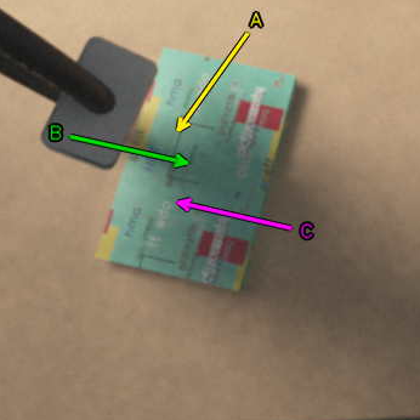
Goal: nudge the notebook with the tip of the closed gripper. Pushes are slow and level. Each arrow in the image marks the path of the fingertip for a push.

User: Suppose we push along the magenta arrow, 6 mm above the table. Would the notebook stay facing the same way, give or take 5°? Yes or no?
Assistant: No
